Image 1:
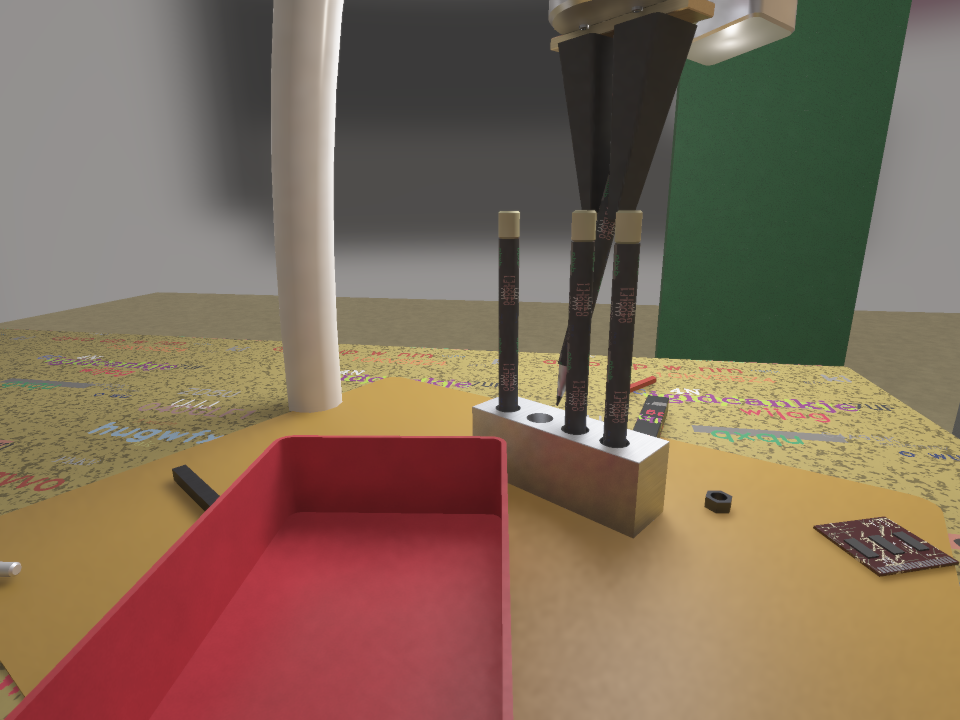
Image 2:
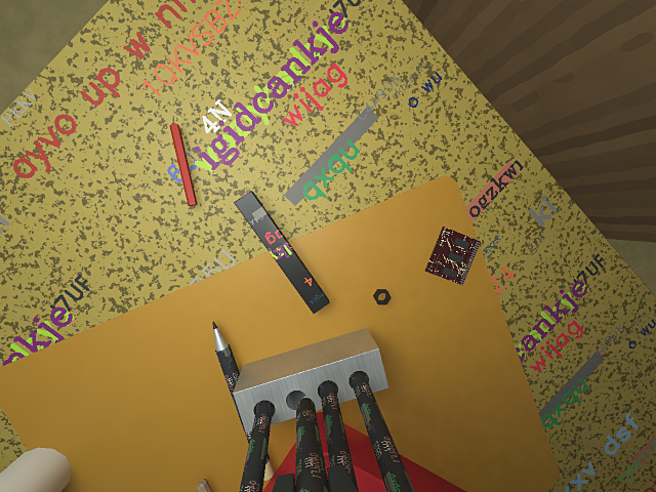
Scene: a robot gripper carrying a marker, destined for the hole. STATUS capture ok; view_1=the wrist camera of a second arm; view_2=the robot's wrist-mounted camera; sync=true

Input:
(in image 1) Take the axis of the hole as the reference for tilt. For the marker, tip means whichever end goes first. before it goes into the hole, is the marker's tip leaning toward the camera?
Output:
yes
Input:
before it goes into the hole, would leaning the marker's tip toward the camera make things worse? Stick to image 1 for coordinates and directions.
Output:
yes
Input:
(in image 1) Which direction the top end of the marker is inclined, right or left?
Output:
It is inclined to the right.
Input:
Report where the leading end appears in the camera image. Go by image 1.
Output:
(557, 405)
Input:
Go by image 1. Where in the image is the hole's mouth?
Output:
(539, 417)
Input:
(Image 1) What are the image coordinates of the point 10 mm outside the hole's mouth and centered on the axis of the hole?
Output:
(540, 401)
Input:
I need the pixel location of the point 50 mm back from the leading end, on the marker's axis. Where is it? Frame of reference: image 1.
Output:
(579, 321)
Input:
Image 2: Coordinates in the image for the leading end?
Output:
(304, 396)
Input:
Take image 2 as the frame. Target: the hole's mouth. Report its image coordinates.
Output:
(296, 400)
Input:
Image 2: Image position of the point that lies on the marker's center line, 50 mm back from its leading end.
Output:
(307, 423)
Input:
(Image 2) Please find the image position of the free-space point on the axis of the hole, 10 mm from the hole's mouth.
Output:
(296, 408)
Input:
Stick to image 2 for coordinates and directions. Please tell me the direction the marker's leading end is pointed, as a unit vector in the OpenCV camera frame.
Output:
[-0.10, 0.20, 0.98]
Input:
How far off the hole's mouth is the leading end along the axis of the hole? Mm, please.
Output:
8.1 mm
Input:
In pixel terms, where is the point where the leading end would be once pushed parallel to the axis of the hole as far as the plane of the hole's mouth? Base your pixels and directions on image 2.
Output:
(304, 390)
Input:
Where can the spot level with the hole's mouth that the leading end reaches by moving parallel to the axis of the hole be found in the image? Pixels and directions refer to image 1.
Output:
(556, 418)
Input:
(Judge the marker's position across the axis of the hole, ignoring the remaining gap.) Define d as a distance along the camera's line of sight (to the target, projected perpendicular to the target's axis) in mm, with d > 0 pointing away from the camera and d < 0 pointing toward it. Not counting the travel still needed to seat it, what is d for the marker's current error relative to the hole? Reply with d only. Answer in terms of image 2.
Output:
-7.6
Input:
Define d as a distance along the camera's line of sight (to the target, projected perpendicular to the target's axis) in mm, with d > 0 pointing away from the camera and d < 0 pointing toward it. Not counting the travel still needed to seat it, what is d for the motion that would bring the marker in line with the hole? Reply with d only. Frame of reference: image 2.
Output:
7.6
